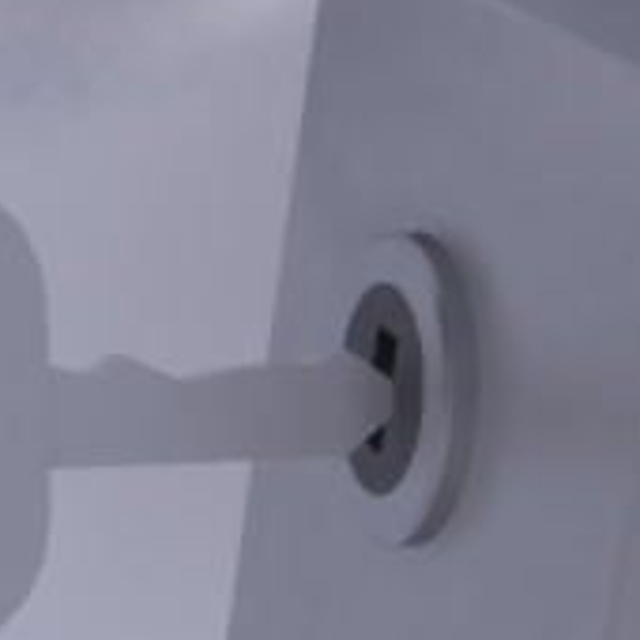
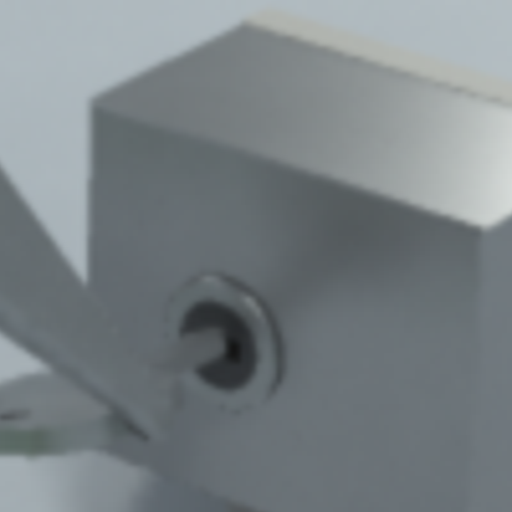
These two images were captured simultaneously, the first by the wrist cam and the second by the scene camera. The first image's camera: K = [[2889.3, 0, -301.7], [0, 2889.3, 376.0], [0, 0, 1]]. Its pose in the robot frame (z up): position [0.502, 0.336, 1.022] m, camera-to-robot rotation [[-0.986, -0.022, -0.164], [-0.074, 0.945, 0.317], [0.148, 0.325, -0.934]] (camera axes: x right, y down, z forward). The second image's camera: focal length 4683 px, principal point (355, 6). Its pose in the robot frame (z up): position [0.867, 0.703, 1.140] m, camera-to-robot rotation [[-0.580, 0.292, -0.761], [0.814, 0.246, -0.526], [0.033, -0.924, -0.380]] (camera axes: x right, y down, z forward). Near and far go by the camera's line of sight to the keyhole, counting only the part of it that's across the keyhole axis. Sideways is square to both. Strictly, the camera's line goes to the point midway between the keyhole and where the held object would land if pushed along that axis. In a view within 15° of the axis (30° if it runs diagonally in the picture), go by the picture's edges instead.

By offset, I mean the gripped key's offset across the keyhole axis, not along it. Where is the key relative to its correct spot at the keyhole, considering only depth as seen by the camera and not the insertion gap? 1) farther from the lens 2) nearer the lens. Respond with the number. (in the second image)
2
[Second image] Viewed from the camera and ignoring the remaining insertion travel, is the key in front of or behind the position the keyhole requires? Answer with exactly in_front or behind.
in_front
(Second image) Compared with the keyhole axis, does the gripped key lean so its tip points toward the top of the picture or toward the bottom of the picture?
Down
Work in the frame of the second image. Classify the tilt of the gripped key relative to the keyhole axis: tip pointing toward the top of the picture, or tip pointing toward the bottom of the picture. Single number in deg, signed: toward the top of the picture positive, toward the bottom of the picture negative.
-3.4
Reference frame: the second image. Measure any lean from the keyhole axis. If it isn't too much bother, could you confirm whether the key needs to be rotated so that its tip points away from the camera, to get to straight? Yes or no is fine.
No
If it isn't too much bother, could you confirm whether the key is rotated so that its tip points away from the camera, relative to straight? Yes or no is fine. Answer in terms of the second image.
Yes
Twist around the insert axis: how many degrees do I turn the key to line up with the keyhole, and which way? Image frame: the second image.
15.9°, clockwise
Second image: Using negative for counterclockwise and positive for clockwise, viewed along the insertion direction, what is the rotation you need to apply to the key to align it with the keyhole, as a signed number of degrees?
+15.9°
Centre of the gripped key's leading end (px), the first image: (383, 397)
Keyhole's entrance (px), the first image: (380, 389)
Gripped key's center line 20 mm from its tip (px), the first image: (54, 410)
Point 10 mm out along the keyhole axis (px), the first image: (213, 385)
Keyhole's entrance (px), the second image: (218, 345)
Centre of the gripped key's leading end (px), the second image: (217, 337)
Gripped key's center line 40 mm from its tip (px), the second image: (26, 424)
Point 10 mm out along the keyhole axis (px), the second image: (170, 373)
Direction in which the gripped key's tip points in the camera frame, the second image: [0.55, -0.20, 0.81]
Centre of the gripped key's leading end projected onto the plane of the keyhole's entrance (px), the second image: (219, 336)
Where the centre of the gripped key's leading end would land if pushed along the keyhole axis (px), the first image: (388, 397)
